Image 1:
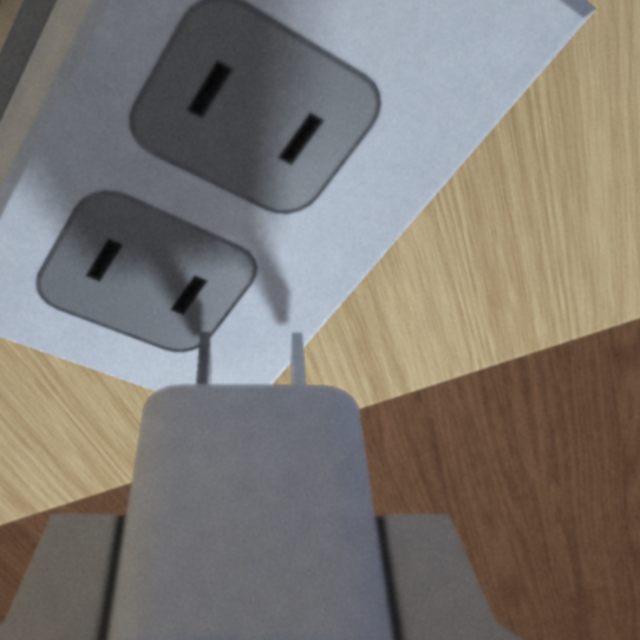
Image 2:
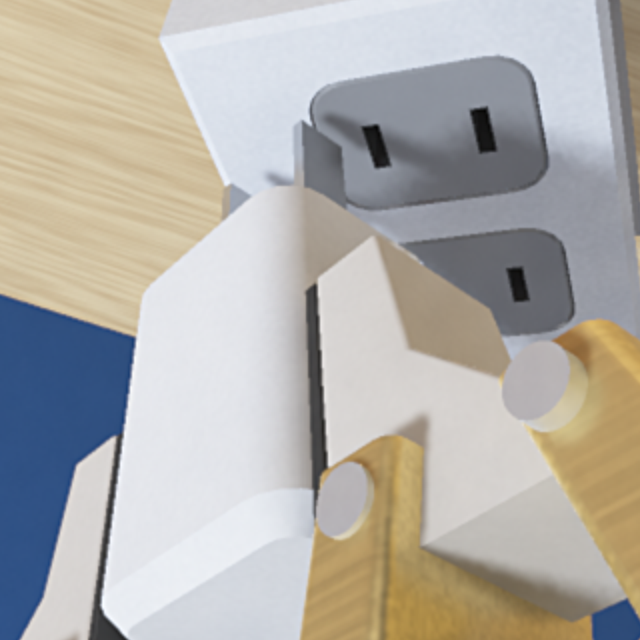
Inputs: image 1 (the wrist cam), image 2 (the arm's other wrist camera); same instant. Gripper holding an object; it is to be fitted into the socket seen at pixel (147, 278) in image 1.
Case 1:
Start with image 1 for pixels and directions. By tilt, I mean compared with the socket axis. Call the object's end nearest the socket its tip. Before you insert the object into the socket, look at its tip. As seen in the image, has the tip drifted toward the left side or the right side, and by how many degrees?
The right side, 6 degrees

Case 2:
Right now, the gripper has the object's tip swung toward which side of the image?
Right

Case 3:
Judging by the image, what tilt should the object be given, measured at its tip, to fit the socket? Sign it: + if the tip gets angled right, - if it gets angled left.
-6°

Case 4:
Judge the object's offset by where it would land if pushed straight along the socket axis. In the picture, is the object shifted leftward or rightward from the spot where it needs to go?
It's shifted rightward.

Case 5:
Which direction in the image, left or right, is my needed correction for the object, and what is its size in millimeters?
Left, 13.4 mm

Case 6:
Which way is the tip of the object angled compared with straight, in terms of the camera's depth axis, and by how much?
Away from the camera, 4°

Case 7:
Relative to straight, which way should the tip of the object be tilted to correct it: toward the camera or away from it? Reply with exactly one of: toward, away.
toward

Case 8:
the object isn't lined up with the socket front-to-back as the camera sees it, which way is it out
back, away from the camera

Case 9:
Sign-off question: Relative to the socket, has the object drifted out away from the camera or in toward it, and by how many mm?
Out away from the camera, 11.3 mm

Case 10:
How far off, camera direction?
11.3 mm too far from the camera.

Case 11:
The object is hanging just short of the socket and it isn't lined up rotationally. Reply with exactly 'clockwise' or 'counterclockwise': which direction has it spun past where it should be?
counterclockwise

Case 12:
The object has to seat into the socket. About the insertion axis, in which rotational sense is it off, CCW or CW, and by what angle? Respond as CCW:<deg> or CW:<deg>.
CCW:32

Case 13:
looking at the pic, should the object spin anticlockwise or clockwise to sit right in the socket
clockwise
